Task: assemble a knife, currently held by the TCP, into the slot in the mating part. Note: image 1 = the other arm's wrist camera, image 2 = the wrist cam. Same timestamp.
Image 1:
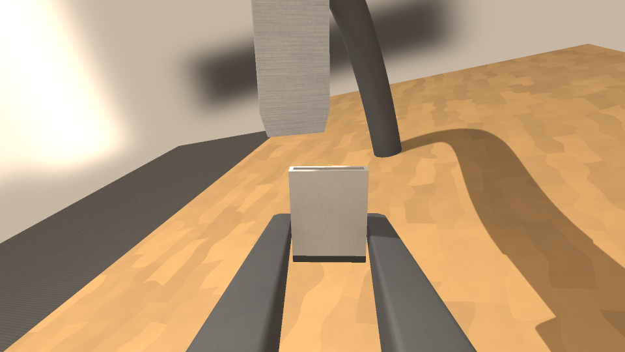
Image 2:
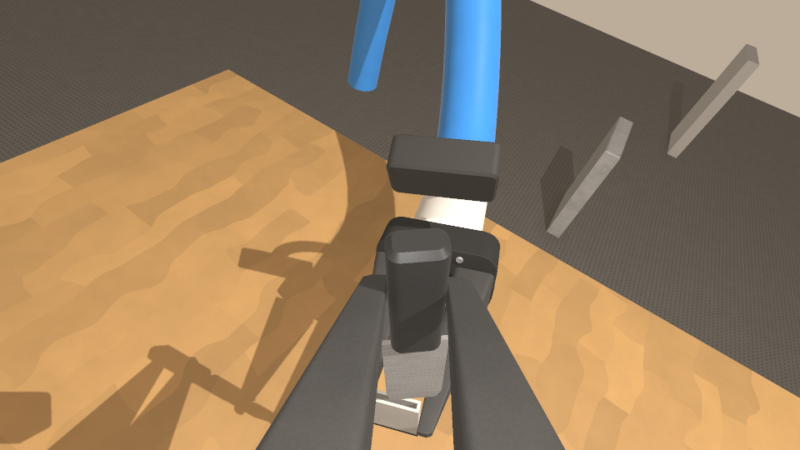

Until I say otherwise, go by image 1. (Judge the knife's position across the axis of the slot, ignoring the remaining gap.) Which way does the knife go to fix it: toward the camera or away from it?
Toward the camera, 1.1 mm.
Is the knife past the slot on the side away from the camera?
Yes
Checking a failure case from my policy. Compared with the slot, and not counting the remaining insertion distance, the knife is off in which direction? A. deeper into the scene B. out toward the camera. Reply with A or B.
A
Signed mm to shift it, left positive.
-11.1 mm
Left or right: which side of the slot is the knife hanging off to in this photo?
left
